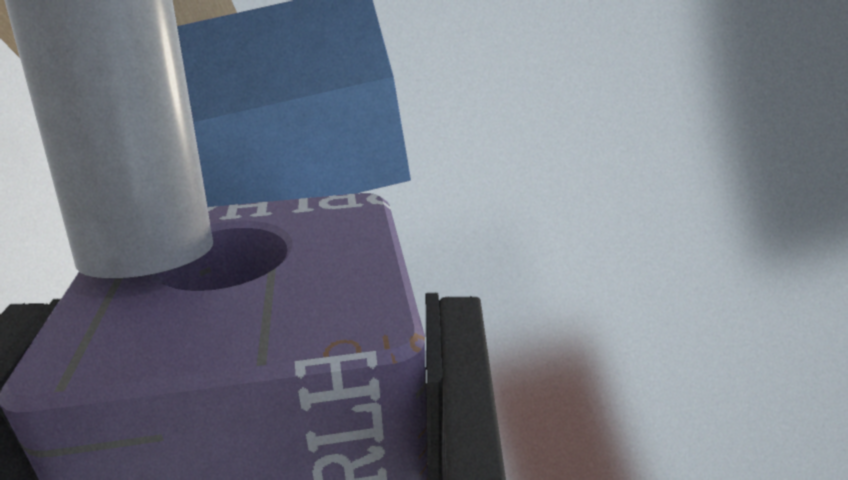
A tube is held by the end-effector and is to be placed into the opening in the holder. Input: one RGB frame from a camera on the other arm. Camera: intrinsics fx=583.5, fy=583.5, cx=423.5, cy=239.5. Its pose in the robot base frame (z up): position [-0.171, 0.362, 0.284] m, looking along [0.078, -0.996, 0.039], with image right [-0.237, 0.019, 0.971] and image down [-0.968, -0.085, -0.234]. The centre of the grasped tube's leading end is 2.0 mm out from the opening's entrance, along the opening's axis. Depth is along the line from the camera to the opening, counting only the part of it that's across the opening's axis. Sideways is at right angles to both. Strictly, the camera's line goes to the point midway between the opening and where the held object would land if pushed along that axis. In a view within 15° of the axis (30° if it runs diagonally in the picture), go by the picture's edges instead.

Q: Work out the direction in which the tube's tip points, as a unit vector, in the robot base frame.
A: [-0.88, -0.44, -0.18]

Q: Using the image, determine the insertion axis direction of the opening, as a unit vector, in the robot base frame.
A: [-0.81, -0.56, -0.16]

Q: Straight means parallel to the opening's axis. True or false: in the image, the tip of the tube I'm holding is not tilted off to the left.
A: False

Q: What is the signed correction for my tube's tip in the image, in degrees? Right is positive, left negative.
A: 4°

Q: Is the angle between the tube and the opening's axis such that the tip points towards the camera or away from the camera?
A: Towards

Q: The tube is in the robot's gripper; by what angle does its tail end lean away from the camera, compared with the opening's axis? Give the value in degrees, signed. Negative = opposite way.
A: 7
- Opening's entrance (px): [223, 252]
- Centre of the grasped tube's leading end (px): [146, 251]
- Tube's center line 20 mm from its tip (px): [117, 115]
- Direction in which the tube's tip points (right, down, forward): [0.03, 0.93, 0.36]
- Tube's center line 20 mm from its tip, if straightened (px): [107, 120]
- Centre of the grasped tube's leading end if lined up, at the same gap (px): [220, 240]
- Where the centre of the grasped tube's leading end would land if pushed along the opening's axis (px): [150, 263]
